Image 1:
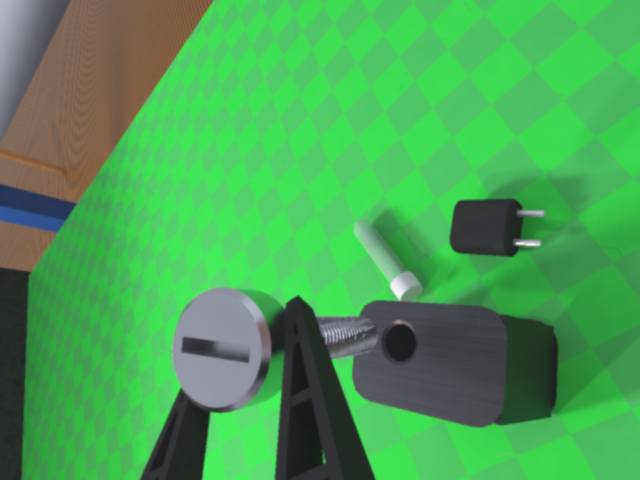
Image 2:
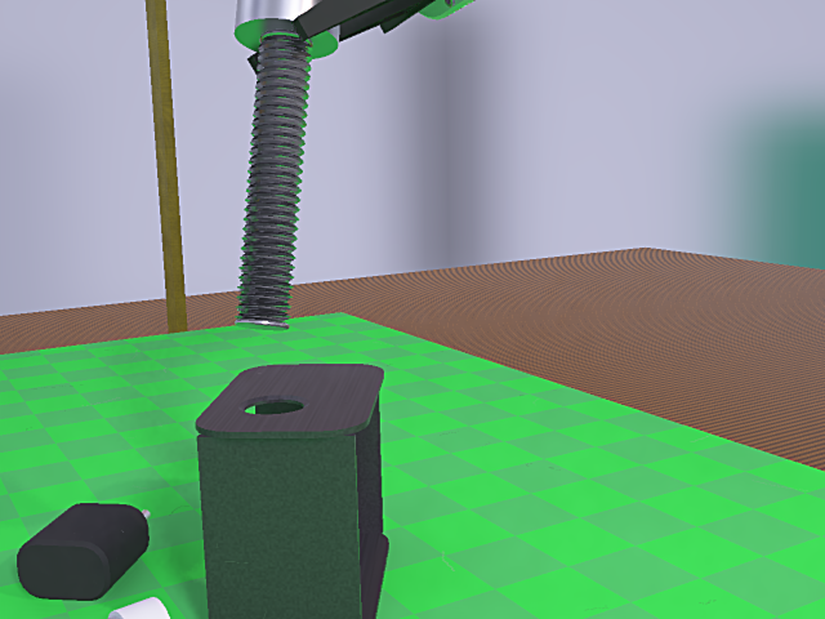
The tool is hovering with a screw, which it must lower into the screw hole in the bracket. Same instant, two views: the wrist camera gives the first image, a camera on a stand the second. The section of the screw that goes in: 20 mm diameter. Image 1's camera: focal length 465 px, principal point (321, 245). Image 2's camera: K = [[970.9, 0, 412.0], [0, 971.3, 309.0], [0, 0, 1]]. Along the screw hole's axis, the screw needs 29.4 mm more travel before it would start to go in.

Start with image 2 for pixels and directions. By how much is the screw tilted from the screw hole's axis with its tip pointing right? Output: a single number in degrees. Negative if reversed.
-8
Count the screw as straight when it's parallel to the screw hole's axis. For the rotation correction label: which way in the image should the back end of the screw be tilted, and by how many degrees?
Left, 8°
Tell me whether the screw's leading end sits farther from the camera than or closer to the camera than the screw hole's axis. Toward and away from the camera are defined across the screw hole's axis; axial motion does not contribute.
closer
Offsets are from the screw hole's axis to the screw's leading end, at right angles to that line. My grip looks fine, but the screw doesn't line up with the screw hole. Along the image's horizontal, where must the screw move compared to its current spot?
To the right of it.
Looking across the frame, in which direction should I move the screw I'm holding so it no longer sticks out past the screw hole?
To the right.
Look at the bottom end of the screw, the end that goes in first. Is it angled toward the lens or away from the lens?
toward
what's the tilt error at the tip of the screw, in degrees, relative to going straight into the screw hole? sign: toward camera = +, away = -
+16°
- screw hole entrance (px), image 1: (399, 342)
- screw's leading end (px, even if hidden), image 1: (361, 334)
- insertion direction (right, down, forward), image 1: [0.68, 0.20, 0.70]
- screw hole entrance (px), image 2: (274, 404)
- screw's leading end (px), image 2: (262, 327)
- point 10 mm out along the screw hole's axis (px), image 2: (272, 377)
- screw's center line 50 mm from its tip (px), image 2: (273, 189)
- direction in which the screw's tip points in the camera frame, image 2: [-0.07, 0.99, -0.12]
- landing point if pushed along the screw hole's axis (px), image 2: (266, 407)
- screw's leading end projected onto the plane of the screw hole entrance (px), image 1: (392, 338)
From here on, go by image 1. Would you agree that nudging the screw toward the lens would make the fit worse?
No
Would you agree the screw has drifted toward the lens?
No
